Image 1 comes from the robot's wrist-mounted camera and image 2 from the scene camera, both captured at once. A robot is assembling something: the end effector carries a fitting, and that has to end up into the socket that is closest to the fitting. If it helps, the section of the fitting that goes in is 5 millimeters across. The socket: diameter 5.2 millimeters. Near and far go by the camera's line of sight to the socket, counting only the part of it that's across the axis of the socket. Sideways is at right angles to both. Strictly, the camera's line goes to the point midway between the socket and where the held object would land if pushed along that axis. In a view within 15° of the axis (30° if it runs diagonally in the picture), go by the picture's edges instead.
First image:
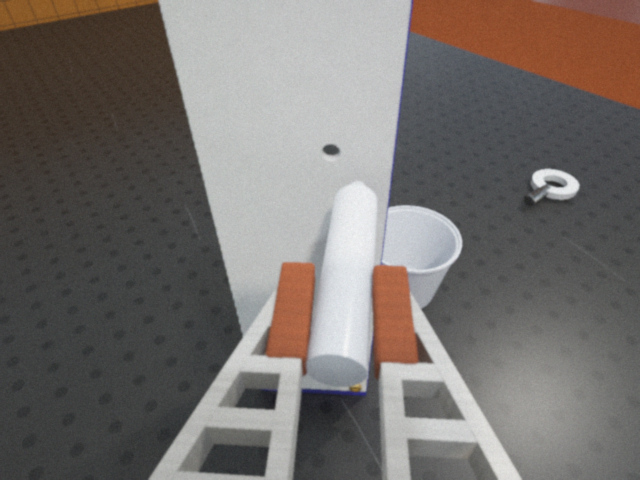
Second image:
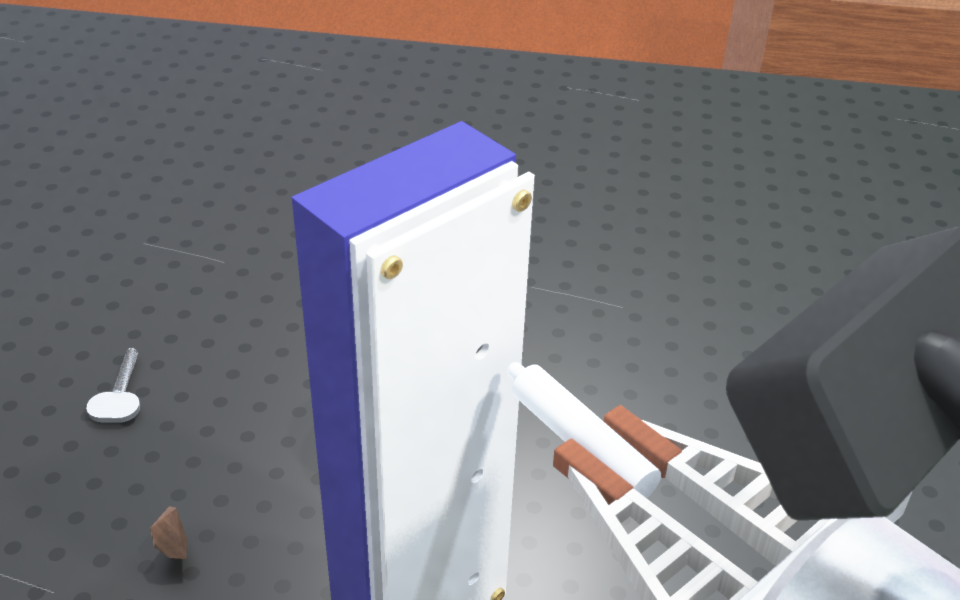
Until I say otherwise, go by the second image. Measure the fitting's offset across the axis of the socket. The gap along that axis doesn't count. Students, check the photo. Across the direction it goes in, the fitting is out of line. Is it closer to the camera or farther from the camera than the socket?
Farther
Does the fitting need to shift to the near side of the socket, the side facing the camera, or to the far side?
near
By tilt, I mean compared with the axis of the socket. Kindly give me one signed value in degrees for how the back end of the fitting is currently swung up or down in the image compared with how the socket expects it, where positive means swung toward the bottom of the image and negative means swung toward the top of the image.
+3.4°
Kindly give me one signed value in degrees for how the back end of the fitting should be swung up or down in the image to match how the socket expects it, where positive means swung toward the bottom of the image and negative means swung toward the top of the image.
-3.4°
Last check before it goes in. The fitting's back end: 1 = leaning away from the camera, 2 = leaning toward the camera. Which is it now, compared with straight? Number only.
2
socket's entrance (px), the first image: (330, 152)
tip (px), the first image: (357, 187)
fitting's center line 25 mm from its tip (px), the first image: (350, 246)
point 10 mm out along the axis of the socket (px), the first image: (329, 172)
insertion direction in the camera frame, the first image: [0.07, -0.68, 0.73]
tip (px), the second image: (512, 368)
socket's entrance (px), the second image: (482, 351)
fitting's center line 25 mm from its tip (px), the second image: (565, 415)
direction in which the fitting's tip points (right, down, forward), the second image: [-0.61, -0.52, 0.60]
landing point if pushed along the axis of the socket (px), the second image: (500, 359)
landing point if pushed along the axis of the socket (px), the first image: (357, 176)
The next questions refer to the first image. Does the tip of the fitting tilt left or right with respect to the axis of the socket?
right
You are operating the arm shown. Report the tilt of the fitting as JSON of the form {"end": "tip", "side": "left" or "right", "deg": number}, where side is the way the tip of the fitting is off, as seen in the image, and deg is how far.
{"end": "tip", "side": "right", "deg": 4.1}
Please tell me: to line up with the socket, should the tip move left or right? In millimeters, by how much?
8.0 mm left
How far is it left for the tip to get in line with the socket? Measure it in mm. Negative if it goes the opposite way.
8.0
